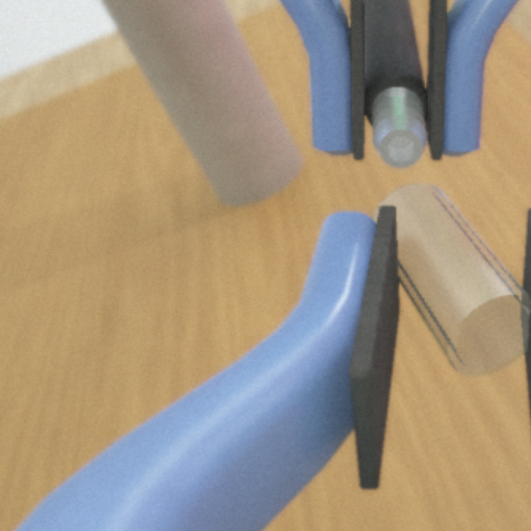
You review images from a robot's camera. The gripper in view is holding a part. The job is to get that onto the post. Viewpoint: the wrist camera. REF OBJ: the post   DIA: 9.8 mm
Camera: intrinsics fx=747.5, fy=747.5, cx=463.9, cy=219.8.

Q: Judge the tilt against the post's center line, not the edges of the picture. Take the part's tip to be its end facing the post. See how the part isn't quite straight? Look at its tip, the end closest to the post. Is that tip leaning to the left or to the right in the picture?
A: Left

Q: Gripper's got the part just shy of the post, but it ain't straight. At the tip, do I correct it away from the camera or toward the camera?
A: Away

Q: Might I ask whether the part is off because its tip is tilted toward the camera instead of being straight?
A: Yes

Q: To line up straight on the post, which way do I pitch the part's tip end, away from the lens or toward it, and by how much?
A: Away from the lens, 3°

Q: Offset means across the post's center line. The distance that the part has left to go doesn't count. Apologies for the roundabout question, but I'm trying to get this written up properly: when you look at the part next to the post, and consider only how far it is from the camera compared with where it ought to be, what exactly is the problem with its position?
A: It's too close to the camera

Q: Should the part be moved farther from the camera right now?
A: Yes

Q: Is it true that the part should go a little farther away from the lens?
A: Yes
